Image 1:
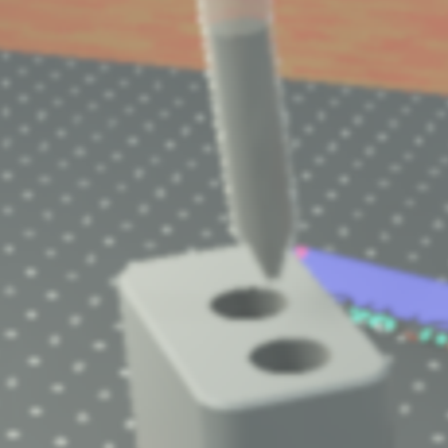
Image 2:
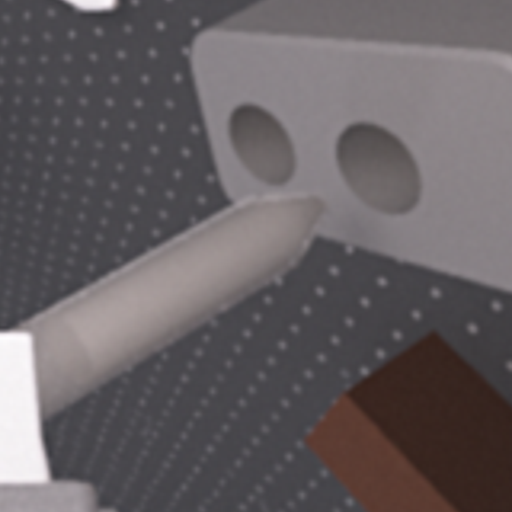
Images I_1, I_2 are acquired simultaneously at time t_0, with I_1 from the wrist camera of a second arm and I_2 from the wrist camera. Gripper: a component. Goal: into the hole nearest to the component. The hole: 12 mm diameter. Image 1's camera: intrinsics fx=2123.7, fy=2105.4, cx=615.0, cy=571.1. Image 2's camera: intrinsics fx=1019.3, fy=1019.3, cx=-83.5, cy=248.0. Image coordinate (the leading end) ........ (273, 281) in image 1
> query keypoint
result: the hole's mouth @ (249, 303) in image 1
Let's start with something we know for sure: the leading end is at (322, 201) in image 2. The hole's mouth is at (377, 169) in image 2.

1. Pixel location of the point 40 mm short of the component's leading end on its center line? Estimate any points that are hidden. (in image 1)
(236, 15)
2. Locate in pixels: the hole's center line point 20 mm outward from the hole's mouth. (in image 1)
(239, 179)
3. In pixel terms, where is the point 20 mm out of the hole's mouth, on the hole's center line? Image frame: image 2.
(247, 249)
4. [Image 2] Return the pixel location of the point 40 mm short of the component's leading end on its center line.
(56, 357)
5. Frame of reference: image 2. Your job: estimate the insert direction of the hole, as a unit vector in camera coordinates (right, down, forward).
[0.84, -0.46, 0.28]
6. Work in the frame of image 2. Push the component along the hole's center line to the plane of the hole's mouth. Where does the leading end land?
(352, 183)
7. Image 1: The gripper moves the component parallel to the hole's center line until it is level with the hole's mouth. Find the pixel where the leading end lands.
(275, 311)
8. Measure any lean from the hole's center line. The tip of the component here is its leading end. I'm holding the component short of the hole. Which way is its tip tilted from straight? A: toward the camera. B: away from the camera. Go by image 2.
B
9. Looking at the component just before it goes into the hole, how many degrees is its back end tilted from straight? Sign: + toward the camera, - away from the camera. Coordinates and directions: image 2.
+4°
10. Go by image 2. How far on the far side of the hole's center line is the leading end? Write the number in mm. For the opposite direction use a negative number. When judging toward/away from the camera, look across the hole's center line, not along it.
5.0
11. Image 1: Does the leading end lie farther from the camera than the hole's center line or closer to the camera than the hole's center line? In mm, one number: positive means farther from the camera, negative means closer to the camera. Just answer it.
-3.2
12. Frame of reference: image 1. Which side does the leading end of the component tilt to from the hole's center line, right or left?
Right
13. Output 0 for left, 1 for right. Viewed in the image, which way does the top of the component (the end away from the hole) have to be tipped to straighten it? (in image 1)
1
